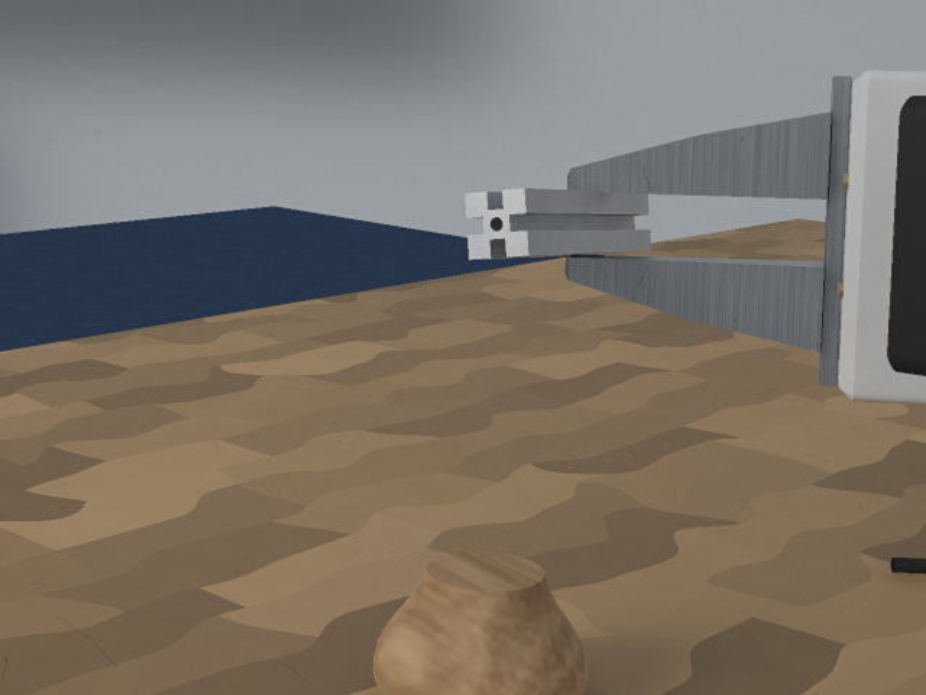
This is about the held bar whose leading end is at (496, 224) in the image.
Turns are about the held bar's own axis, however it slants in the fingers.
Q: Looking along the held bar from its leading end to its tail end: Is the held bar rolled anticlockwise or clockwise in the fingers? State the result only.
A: Anticlockwise
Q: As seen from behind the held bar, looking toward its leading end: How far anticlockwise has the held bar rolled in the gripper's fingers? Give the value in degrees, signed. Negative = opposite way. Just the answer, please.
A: -6.9
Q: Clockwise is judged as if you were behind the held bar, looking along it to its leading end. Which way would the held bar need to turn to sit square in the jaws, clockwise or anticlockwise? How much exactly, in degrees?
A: Anticlockwise, 6.9°
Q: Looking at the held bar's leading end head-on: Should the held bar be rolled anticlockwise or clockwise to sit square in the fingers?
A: Clockwise
